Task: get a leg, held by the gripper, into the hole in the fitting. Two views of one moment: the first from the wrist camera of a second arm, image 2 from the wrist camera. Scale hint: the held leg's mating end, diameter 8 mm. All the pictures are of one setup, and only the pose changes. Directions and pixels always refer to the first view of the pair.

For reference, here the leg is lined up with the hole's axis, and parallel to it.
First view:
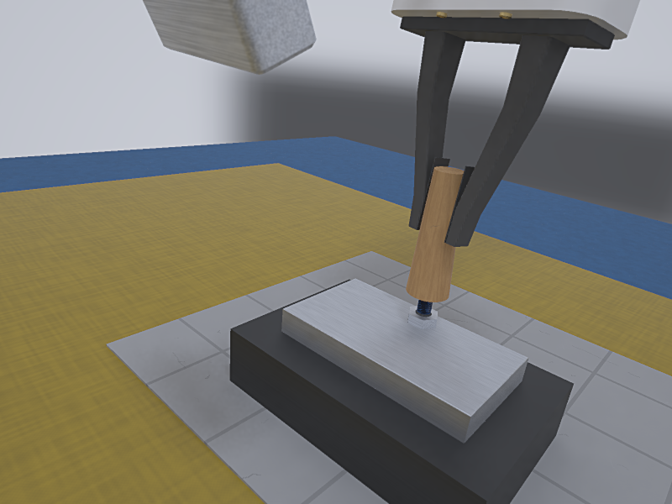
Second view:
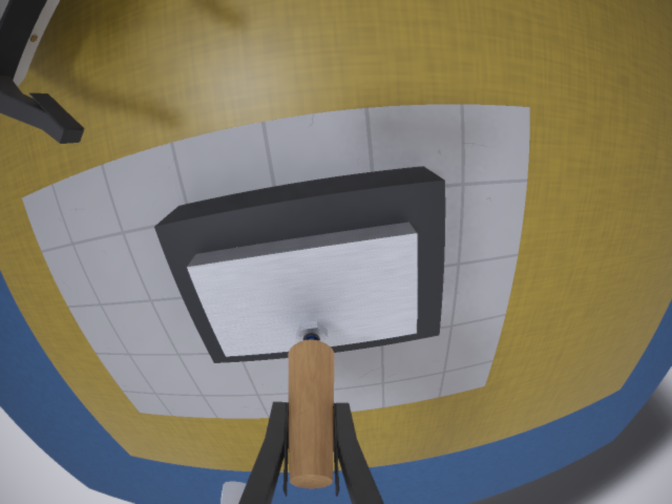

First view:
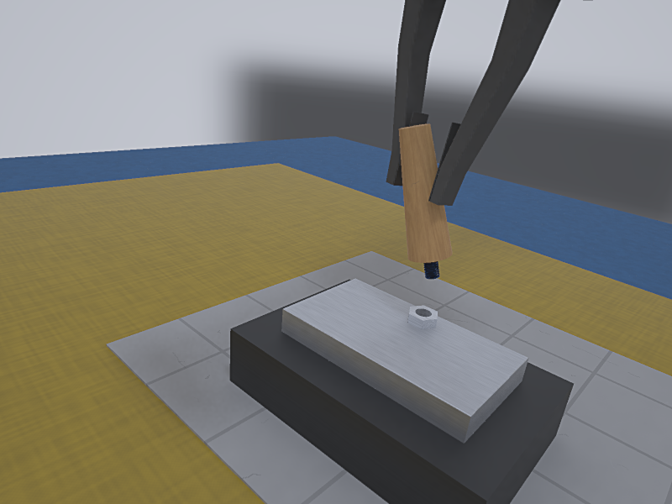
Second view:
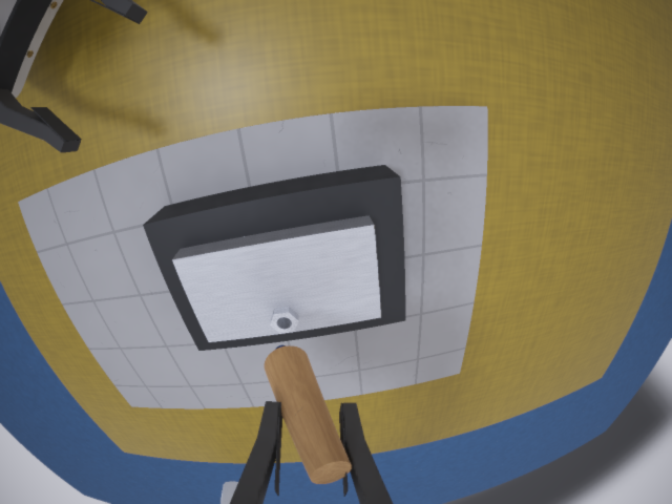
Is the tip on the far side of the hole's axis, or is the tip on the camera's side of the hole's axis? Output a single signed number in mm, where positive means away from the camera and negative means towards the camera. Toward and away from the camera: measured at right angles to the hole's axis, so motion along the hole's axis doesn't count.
0.4
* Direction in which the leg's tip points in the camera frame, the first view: [0.17, 0.95, 0.27]

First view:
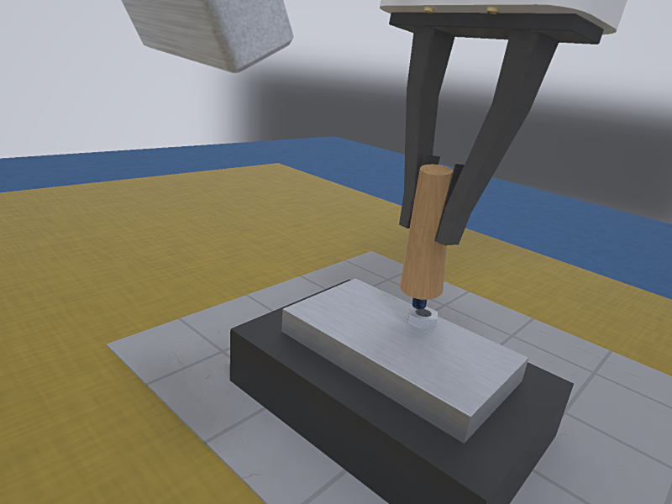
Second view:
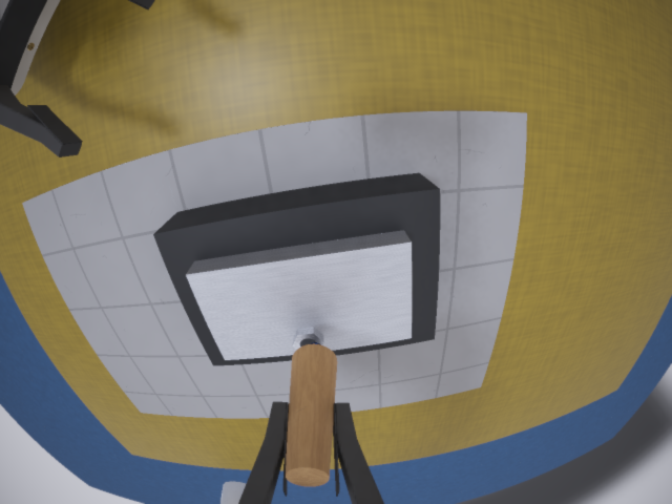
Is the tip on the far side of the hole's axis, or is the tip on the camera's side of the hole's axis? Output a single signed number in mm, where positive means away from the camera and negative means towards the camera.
2.6
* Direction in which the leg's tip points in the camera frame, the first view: [-0.02, 0.87, 0.48]
